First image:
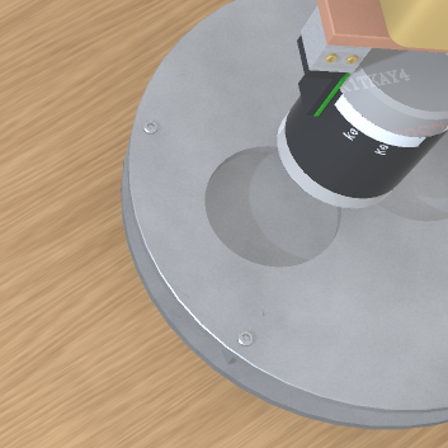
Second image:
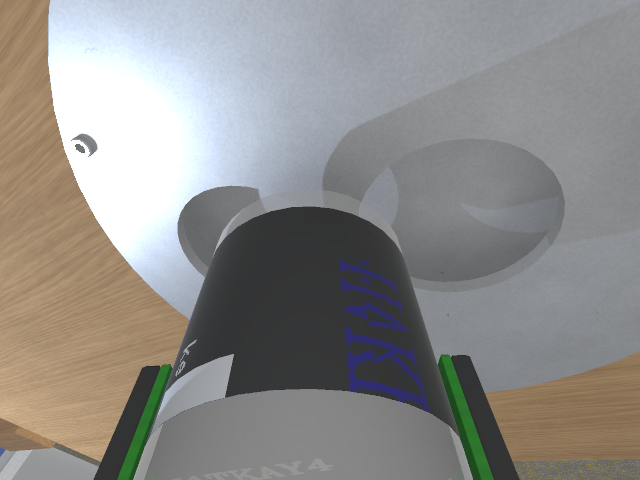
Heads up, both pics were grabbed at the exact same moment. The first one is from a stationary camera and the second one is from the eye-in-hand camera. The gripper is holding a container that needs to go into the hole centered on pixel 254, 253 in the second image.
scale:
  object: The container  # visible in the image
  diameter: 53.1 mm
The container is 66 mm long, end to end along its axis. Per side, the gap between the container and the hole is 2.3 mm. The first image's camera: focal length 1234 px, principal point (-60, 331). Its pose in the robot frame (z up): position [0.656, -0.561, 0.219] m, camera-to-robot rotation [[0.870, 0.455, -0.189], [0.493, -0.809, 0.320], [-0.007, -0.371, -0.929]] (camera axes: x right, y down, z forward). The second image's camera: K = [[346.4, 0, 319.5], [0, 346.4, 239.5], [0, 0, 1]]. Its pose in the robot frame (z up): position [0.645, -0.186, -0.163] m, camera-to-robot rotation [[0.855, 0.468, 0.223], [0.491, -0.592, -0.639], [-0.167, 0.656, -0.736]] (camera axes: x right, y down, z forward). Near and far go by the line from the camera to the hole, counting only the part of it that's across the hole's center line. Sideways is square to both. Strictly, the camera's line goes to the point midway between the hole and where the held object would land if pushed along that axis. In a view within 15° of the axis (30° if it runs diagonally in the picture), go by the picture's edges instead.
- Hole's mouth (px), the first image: (272, 205)
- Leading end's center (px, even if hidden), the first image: (335, 156)
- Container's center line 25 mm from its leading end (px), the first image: (364, 121)
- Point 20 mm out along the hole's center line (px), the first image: (284, 182)
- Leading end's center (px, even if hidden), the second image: (309, 265)
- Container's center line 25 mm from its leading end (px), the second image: (308, 336)
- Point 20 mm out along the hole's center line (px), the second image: (235, 296)
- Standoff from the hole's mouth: 16 mm
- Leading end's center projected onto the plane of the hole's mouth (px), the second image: (318, 230)
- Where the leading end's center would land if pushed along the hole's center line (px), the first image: (324, 175)

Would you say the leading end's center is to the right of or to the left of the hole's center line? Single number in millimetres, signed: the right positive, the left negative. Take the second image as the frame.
18

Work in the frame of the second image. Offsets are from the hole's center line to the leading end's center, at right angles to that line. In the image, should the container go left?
Yes

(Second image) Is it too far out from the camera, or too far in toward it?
Too far in toward the camera, 21 mm.

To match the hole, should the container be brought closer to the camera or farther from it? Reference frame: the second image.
Farther

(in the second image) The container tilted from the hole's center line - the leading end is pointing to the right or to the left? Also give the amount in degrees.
8 degrees left

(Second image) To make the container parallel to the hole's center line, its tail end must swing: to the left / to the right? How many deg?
8 degrees left

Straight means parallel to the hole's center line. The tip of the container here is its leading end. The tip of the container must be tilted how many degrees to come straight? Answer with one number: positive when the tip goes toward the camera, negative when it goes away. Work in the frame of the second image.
+7°

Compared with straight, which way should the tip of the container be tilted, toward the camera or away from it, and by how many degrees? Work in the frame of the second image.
Toward the camera, 7°

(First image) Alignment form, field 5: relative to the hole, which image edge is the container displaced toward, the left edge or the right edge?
Right edge

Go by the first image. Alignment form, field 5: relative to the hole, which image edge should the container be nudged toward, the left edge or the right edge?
Left edge

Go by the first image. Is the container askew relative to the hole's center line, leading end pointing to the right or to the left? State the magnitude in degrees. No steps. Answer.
7 degrees left
